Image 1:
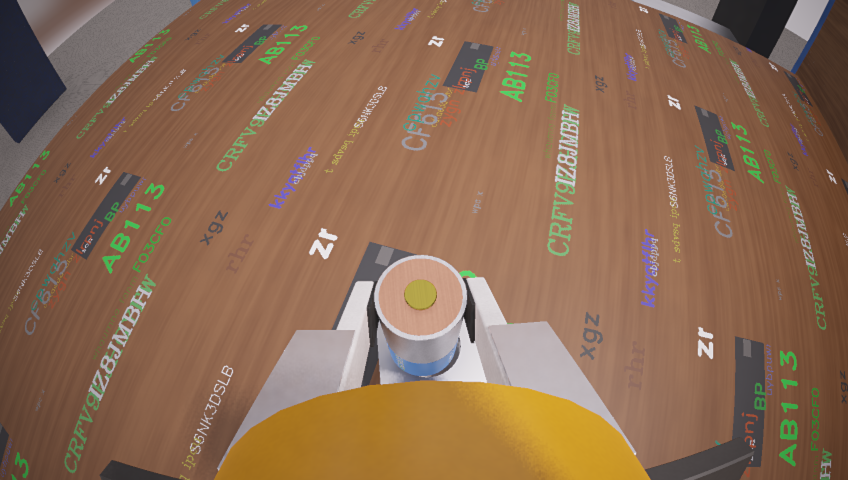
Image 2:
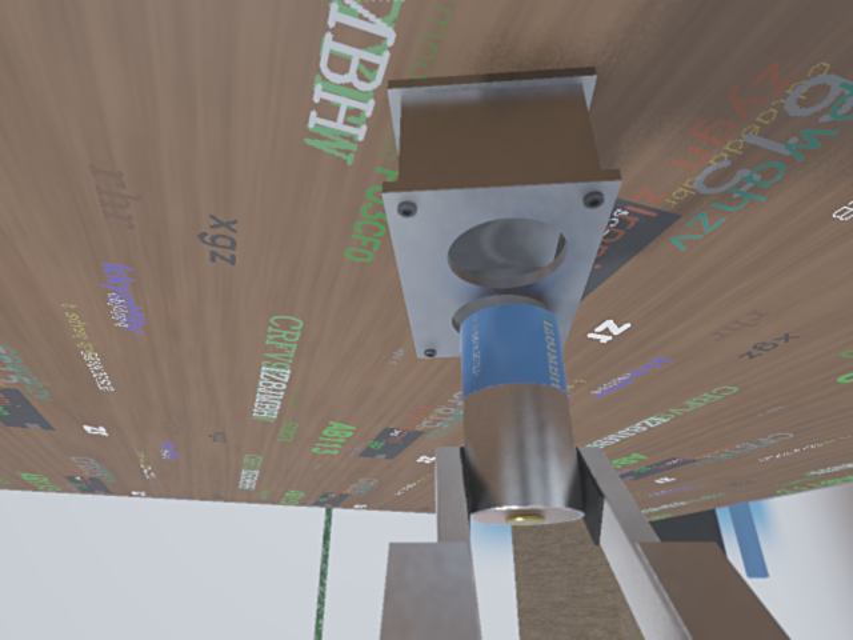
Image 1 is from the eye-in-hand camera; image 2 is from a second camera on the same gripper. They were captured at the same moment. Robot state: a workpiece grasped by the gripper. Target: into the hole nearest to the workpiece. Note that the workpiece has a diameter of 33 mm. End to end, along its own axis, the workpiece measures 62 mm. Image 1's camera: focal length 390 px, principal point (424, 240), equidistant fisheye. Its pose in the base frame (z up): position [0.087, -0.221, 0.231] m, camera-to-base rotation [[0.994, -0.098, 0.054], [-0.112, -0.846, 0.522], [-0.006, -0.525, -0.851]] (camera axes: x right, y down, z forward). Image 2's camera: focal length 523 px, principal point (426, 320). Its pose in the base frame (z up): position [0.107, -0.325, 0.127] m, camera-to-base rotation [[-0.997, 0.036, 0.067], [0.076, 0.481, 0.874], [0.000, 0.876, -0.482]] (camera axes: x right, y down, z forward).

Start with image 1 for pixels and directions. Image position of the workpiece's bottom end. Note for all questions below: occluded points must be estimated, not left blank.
(422, 343)
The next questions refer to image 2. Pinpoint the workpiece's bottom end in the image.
(508, 327)
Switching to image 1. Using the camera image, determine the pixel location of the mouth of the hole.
(427, 344)
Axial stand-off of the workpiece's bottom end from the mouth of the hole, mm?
3.0 mm
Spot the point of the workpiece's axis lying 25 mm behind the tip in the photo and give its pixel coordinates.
(421, 327)
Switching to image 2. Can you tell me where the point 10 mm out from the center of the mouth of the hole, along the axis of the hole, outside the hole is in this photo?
(502, 346)
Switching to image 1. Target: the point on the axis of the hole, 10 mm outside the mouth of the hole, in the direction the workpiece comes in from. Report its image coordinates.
(427, 339)
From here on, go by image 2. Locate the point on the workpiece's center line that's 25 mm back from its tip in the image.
(514, 397)
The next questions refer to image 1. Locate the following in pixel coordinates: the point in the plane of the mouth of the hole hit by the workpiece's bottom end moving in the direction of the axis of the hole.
(422, 345)
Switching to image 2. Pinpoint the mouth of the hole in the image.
(500, 320)
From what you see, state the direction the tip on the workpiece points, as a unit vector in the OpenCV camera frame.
[0.00, -0.87, 0.48]
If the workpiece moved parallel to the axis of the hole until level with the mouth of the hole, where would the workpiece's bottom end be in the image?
(507, 320)
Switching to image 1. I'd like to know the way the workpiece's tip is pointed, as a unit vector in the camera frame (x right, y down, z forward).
[0.01, 0.52, 0.85]
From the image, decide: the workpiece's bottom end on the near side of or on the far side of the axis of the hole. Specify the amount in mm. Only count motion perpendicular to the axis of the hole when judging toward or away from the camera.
0.3 mm to the near side
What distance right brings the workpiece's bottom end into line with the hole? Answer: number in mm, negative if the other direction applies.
2.5
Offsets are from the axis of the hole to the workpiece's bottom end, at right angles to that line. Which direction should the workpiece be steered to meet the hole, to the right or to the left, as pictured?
It should be steered to the right.
